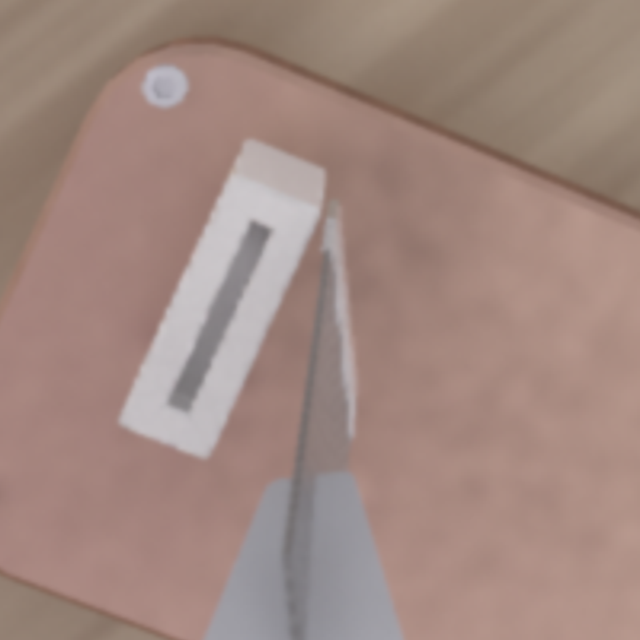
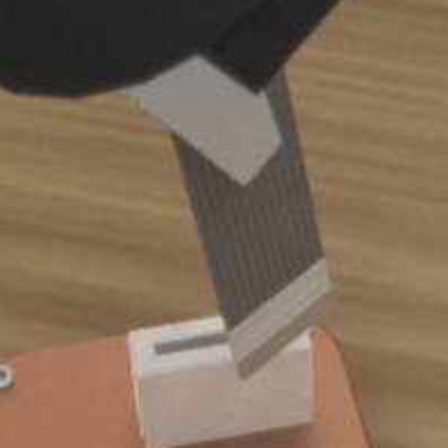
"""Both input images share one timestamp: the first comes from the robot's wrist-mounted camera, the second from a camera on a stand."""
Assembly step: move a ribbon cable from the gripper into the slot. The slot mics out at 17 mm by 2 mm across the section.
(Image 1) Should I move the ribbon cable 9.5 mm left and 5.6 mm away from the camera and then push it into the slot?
Not yet. Swing the ribbon cable's rear end 8° toward the camera, pivoting on its tip. Twist it 29° clockwise, as seen from its rear end. Then make that move, and slide it straight in.

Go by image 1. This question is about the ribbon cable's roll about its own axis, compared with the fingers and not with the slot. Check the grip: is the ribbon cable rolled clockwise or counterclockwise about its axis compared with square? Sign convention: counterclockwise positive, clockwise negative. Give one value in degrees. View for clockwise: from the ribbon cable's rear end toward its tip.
-1
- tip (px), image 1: (343, 291)
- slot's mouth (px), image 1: (219, 317)
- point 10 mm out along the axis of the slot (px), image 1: (207, 356)
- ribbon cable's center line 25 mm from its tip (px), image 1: (326, 448)
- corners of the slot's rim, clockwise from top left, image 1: (251, 220), (273, 230), (188, 415), (166, 406)
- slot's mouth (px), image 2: (219, 337)
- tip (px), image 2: (287, 342)
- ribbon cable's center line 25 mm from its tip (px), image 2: (255, 212)
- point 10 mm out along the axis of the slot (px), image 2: (215, 284)
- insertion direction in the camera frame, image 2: [-0.03, 0.69, 0.72]
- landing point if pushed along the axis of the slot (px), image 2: (288, 372)
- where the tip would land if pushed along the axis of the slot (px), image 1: (345, 271)
